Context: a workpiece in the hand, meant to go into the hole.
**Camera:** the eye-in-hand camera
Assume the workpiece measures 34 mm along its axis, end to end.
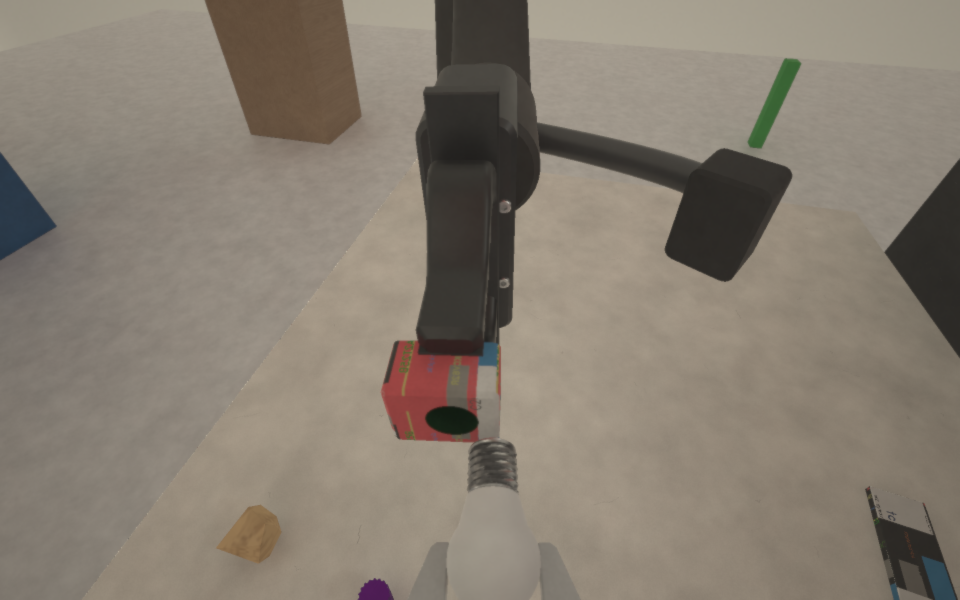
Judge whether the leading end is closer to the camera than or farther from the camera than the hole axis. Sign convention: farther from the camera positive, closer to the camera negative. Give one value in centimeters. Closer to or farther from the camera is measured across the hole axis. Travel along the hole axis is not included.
+0.40
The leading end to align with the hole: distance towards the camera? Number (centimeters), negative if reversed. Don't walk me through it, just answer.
+0.40
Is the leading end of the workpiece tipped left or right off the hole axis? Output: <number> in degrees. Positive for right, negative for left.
-3
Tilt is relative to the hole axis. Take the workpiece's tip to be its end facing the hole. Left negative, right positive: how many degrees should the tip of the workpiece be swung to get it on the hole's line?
3°
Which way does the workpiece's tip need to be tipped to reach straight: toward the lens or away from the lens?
Toward the lens, by 2°.
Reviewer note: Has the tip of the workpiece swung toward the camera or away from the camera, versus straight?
The tip has swung 2° away from the camera.
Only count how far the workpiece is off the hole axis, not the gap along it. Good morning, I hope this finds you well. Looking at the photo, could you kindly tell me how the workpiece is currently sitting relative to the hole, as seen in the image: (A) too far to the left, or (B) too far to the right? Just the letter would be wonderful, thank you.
B
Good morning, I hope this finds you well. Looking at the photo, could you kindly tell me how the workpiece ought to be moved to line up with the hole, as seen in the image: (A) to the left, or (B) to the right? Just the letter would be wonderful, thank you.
A
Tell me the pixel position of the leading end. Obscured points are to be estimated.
(492, 449)
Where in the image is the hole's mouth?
(451, 421)
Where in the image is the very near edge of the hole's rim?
(452, 405)
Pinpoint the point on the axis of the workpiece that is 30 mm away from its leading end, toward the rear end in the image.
(493, 591)
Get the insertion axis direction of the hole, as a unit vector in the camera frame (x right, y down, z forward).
[0.06, -0.69, 0.73]
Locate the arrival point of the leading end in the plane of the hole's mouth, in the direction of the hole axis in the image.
(493, 433)
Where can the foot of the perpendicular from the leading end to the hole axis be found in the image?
(449, 437)
